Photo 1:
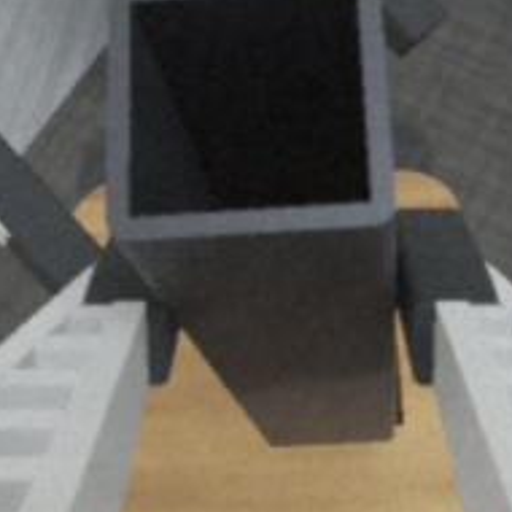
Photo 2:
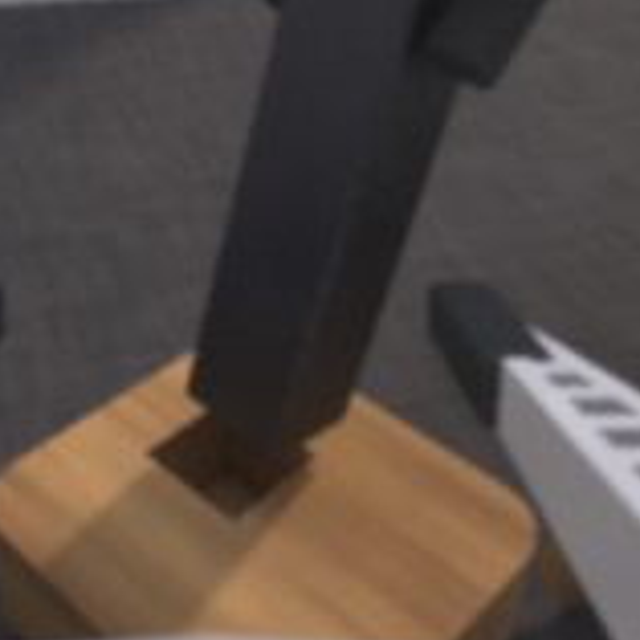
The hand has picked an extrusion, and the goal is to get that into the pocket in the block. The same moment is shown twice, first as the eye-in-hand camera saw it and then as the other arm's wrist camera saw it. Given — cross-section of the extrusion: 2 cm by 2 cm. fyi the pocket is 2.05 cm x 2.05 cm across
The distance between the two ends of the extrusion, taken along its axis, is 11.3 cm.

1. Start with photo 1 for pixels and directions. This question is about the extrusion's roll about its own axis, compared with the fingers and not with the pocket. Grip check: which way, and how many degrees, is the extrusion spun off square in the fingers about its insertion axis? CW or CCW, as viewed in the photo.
CCW 2°
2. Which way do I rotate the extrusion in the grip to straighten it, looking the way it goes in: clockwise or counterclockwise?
clockwise
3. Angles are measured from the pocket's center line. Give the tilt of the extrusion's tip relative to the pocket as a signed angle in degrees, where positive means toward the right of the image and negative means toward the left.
+3°
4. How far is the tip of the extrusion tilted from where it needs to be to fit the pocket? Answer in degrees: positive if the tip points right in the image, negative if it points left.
+3°
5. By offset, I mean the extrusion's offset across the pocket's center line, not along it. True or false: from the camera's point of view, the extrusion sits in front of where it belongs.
True
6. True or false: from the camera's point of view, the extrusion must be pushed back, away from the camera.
True
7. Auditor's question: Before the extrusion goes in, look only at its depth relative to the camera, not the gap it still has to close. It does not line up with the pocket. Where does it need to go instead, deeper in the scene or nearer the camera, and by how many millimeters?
Deeper in the scene, 5.6 mm
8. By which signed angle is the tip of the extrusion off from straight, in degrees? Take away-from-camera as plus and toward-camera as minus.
+11°
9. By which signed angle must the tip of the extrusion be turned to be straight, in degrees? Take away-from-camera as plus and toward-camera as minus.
-11°
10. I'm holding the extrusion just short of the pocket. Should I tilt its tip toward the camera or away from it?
Toward the camera.
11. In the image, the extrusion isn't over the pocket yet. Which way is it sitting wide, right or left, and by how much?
Left, 1.6 mm
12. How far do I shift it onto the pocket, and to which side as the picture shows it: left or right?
1.6 mm to the right
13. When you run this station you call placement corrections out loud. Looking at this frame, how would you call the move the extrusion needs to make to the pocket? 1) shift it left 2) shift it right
2
